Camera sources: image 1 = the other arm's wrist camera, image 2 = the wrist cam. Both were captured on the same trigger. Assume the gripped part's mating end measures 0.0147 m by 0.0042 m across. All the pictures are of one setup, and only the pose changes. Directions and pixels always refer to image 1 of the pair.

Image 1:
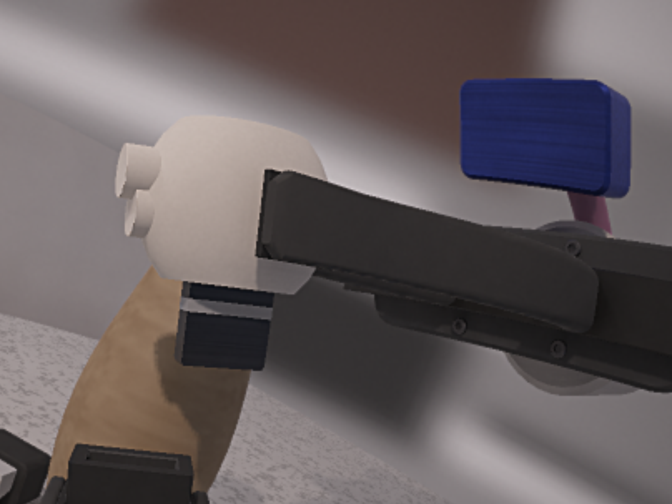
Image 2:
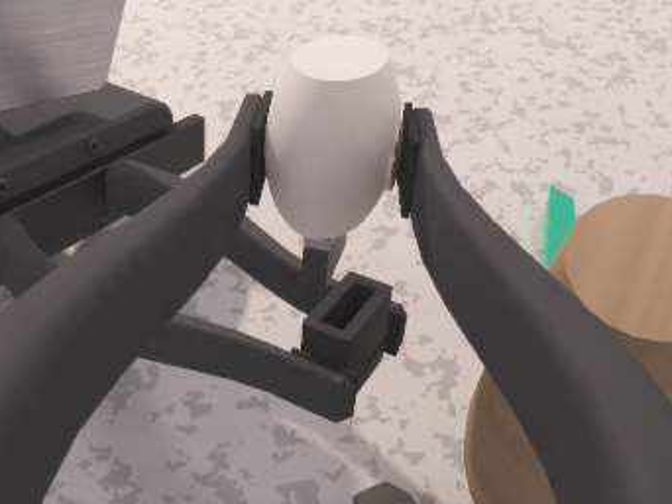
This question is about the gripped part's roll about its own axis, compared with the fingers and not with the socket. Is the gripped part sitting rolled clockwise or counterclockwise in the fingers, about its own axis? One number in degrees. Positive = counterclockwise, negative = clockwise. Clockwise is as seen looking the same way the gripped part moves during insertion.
-13
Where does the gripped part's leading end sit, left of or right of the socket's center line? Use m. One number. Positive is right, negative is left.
+0.0127
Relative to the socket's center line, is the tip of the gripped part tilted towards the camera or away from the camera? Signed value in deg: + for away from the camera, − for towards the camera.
0
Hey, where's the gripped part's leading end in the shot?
(218, 366)

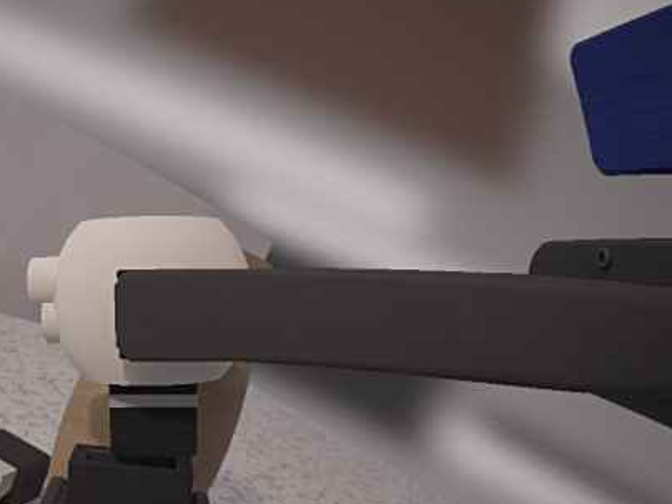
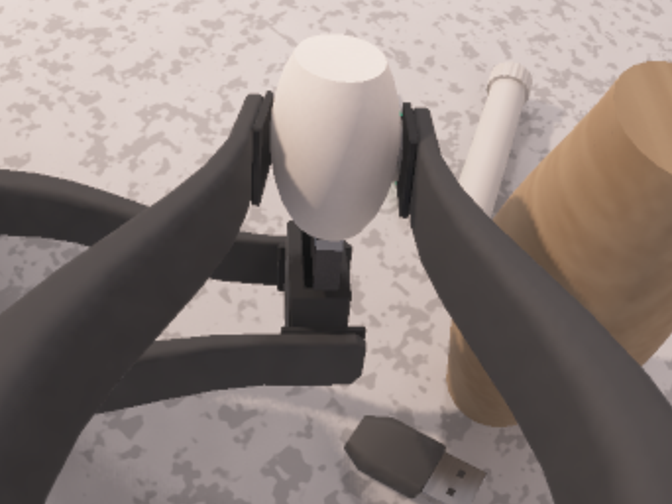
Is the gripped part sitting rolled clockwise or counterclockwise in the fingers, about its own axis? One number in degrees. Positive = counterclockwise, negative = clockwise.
+5
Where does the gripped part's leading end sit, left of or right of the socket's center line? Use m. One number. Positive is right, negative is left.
+0.0037
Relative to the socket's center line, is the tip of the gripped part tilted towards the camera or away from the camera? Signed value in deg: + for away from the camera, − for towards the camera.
0
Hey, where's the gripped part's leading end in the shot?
(154, 452)

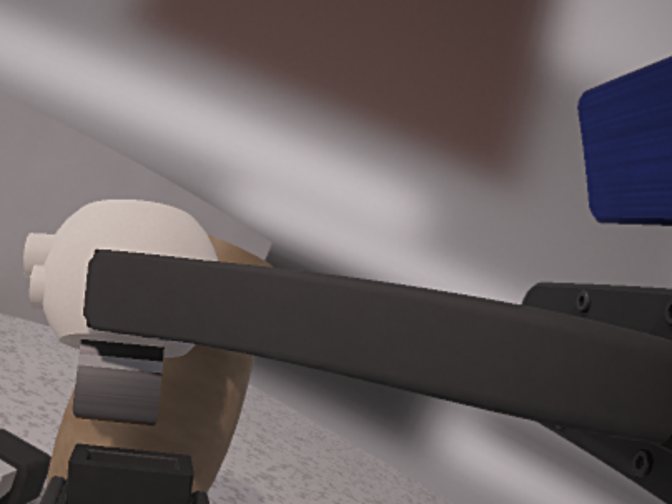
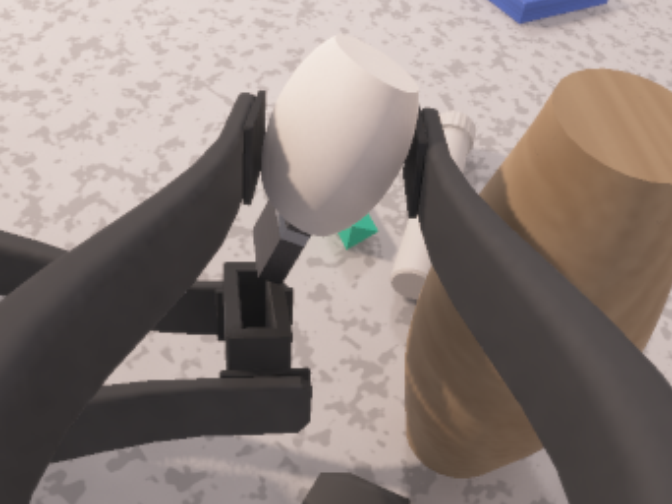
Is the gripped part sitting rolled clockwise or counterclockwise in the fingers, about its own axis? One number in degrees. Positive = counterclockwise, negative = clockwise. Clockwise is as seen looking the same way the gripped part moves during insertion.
+13
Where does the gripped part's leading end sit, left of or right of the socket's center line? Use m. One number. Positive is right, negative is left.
-0.0037
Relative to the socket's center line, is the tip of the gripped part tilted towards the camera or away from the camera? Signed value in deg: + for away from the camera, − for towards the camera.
-24
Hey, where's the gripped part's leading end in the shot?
(114, 420)
